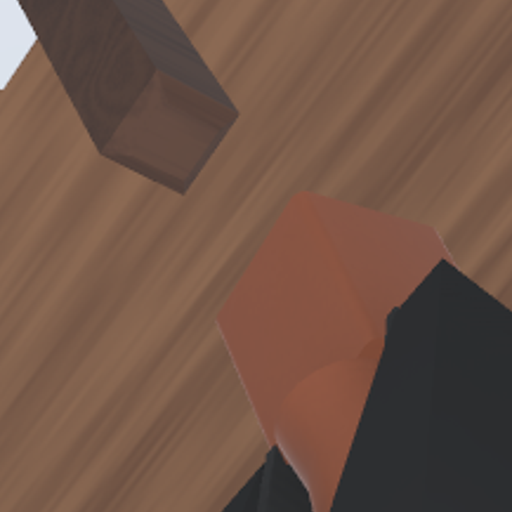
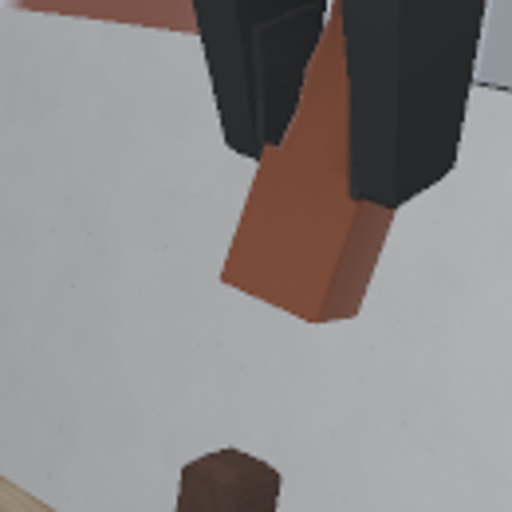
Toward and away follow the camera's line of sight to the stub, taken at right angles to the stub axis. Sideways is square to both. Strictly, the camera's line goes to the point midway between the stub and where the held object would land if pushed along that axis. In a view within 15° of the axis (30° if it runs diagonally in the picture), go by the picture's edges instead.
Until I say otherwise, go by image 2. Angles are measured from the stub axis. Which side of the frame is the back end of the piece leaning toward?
Right

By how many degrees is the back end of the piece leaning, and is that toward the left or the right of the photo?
9°, toward the right.

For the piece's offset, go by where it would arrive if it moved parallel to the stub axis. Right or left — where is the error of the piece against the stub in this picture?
Right

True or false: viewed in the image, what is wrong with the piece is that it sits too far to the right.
True

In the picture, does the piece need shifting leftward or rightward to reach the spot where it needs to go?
It needs shifting leftward.

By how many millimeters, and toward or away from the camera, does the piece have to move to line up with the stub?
8.1 mm toward the camera.

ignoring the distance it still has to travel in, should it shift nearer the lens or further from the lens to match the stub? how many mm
nearer the lens, 8.1 mm
